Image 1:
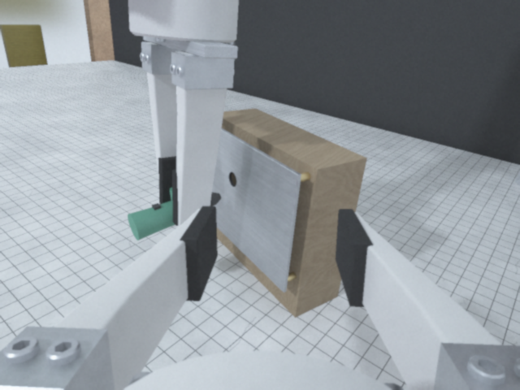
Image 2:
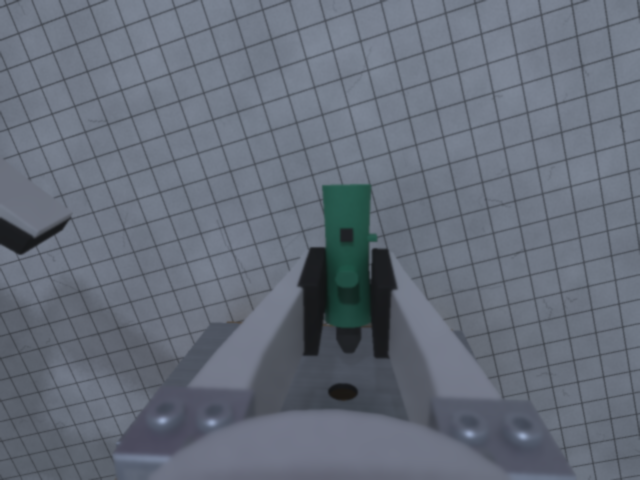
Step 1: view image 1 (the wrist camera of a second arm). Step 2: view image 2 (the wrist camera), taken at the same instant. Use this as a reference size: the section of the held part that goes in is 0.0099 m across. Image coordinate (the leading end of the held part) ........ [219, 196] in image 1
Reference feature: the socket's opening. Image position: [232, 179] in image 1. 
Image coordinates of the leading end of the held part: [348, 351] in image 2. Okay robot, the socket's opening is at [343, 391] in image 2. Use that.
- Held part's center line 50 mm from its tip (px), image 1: [154, 219]
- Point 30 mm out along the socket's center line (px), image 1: [195, 187]
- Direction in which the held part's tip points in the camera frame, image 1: [0.81, -0.31, 0.50]
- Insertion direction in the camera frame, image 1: [0.82, -0.21, 0.53]
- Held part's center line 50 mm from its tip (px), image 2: [347, 224]
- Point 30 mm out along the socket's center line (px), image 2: [343, 316]
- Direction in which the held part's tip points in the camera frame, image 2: [0.02, 0.99, 0.14]
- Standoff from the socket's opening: 10 mm
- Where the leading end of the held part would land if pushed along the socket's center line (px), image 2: [348, 373]
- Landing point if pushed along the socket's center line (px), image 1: [230, 193]

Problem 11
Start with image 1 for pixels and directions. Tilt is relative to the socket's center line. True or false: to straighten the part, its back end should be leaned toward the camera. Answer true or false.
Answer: true

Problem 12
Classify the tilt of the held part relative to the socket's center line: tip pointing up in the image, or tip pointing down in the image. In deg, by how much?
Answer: Up, 5.8°

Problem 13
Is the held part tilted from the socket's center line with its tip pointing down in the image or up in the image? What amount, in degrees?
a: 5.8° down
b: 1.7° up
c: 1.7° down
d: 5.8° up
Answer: d

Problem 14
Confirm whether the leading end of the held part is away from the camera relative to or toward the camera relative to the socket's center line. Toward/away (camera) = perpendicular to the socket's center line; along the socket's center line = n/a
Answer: Away

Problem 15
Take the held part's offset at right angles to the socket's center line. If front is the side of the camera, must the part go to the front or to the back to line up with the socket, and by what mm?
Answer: To the front, 8 mm.

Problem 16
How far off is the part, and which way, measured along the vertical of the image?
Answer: 10 mm toward the bottom

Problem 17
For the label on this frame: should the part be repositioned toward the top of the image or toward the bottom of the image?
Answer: Top
